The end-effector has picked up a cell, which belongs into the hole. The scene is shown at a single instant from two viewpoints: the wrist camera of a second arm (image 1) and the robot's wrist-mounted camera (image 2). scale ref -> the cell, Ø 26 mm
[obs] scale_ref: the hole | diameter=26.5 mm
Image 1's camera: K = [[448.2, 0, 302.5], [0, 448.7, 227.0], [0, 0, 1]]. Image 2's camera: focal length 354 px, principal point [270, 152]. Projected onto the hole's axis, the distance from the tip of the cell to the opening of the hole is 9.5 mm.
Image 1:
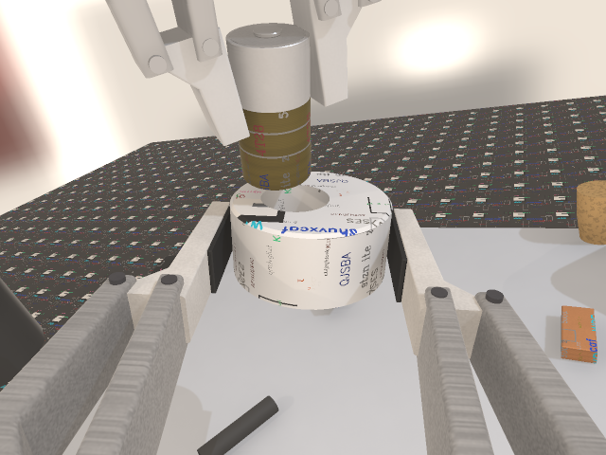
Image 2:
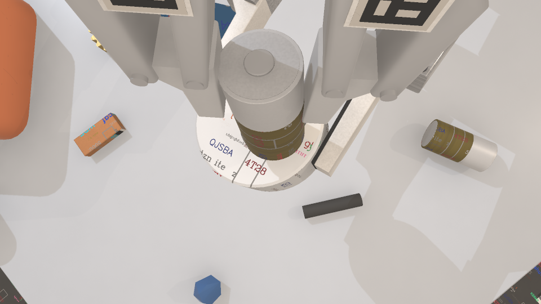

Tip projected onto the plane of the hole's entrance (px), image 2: [278, 136]
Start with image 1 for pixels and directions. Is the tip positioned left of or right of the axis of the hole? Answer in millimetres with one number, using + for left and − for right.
7
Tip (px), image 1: [276, 171]
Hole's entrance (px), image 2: [267, 125]
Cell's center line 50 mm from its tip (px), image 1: [267, 33]
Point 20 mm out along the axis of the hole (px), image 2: [255, 113]
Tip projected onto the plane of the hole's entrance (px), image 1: [277, 194]
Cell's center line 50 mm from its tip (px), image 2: [259, 64]
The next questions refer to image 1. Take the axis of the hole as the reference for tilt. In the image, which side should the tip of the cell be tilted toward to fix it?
Left
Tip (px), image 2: [273, 131]
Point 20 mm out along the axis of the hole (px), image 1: [295, 146]
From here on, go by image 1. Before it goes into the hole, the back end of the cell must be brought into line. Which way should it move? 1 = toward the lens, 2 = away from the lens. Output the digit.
2
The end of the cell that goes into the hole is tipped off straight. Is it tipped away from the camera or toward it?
away
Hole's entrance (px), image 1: [295, 197]
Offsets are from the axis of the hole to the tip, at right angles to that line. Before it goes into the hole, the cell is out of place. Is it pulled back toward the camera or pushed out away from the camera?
Pushed out
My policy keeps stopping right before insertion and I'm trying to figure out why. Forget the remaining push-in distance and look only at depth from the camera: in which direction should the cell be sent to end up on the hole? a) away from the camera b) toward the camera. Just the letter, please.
b
